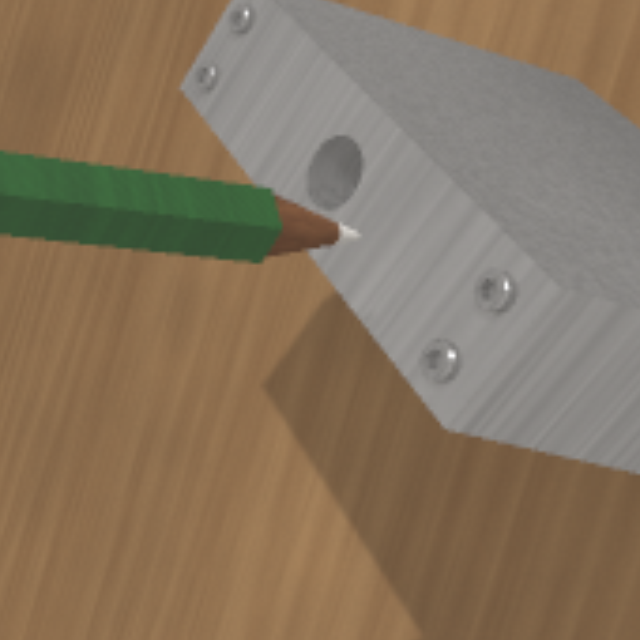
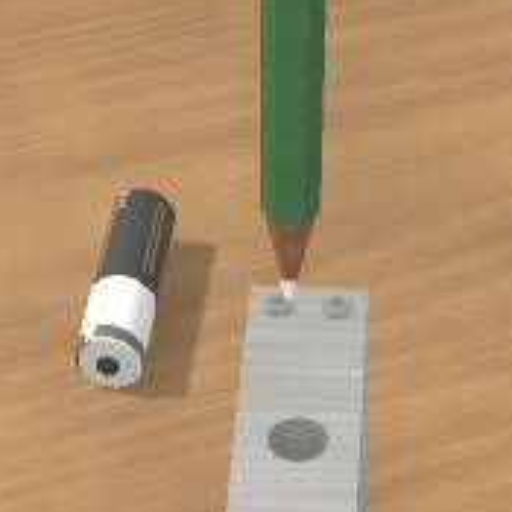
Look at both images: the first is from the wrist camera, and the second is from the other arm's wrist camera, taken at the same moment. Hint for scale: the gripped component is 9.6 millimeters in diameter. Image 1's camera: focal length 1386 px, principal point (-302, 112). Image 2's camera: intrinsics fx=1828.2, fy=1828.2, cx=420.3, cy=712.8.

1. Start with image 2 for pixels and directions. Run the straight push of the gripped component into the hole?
Not yet. Swing the gripped component's tail end 2° to the left and 10° toward the viewer, pivoting on its leading end. Shift the gripped component 1 mm to the right and 22 mm toward the viewer. Then push it straight in.
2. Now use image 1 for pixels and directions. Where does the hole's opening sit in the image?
(334, 172)
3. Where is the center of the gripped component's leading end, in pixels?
(355, 236)
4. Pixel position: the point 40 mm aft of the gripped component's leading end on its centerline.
(70, 200)
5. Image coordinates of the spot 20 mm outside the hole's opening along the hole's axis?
(204, 136)
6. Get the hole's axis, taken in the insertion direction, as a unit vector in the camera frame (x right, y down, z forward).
[0.94, 0.24, 0.25]
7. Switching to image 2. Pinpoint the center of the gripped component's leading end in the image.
(289, 298)
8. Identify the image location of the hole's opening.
(298, 439)
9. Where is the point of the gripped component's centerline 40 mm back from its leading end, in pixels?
(292, 65)
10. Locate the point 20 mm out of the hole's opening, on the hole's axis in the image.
(295, 347)
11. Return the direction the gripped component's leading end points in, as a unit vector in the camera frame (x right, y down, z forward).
[-0.06, 0.72, 0.69]
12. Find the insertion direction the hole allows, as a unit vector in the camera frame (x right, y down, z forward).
[-0.03, 0.59, 0.81]
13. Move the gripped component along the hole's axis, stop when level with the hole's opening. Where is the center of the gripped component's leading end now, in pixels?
(290, 348)
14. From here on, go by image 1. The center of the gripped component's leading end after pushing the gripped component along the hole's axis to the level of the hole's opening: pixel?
(434, 257)
